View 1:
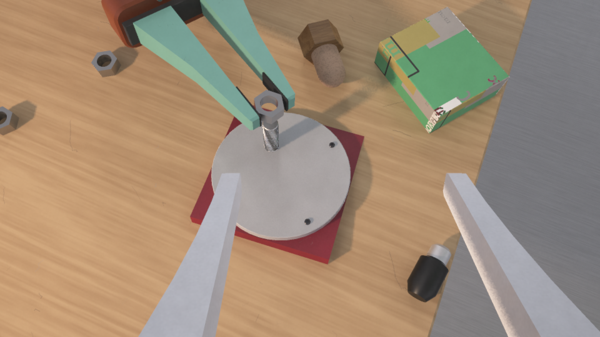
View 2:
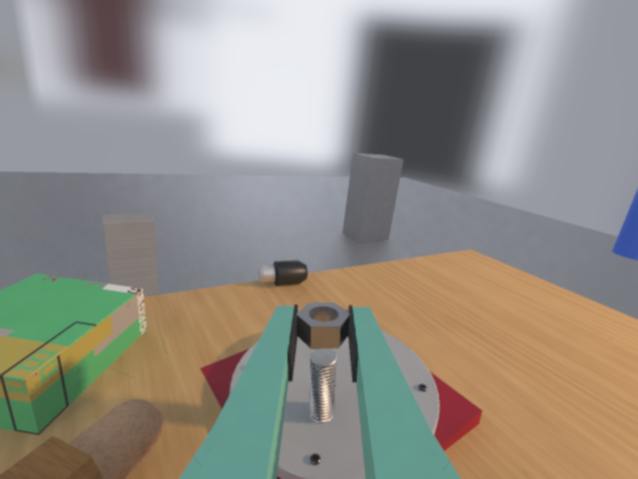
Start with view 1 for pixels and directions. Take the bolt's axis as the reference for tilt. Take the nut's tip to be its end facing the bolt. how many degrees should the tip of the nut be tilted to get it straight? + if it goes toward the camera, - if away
+4°
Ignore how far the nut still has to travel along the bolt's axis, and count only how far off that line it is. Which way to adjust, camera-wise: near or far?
Near.
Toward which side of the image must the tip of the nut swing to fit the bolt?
Right
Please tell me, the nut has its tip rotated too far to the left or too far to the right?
Too far to the left.
